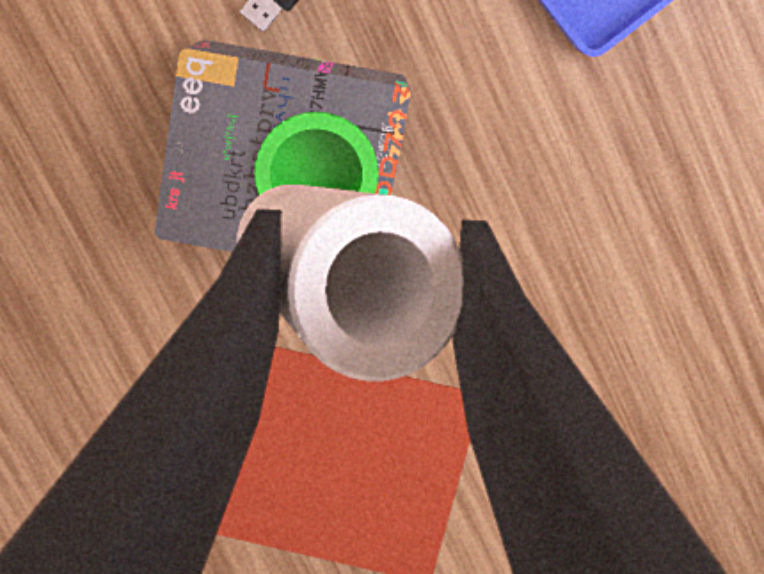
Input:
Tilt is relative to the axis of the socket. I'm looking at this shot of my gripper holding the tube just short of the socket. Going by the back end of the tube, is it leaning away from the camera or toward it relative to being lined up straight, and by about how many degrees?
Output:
Toward the camera, 17°

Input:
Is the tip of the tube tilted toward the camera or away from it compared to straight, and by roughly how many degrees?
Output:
Away from the camera, 17°

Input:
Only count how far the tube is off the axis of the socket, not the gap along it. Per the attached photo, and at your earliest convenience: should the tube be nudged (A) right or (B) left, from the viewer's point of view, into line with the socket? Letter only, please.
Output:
A

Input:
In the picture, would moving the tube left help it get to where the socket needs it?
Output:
No

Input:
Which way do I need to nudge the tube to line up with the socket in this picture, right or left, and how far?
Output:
Right, 2.1 mm

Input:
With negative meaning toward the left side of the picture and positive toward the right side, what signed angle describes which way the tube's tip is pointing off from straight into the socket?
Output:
-10°

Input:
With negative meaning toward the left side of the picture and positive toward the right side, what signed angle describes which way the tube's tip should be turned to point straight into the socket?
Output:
+10°
